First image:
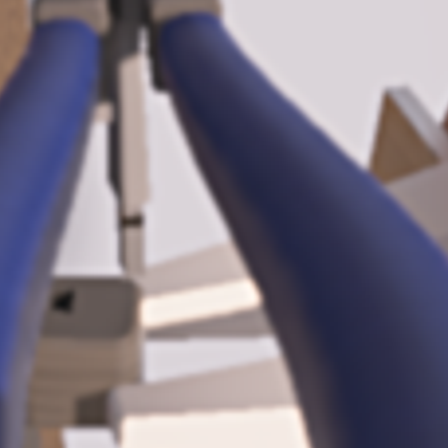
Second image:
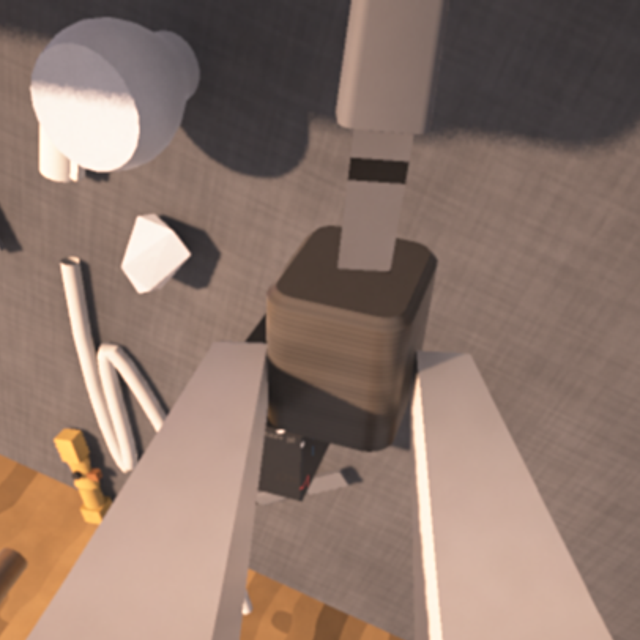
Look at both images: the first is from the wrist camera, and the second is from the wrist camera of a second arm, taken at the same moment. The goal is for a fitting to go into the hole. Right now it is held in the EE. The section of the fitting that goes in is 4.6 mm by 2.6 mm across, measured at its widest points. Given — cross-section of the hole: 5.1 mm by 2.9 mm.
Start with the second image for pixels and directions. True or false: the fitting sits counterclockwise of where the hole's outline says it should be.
True.

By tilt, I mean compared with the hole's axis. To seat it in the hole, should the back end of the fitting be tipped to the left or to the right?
left

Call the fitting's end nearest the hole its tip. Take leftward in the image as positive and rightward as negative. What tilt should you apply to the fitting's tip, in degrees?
-2.5°

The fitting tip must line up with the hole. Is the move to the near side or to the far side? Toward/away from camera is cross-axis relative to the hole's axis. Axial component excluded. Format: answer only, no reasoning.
Far side

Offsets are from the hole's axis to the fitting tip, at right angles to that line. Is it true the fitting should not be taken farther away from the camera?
No

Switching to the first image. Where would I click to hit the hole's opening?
(62, 300)

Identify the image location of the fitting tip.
(130, 268)

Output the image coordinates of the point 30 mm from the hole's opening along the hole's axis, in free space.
(46, 109)

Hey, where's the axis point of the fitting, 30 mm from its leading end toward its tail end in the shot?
(125, 63)

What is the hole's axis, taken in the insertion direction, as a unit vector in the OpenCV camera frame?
[0.05, 0.87, 0.50]

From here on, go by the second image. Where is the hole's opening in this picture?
(370, 260)

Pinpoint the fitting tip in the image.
(362, 262)

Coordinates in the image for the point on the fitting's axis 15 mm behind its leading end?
(388, 81)

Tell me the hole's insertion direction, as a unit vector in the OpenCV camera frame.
[-0.06, 0.71, 0.70]

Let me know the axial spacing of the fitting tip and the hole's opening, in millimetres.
4.8 mm

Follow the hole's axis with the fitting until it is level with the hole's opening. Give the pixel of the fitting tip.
(358, 309)

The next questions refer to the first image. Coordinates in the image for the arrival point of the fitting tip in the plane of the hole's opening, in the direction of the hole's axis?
(131, 296)

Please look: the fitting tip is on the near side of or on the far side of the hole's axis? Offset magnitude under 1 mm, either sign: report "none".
none
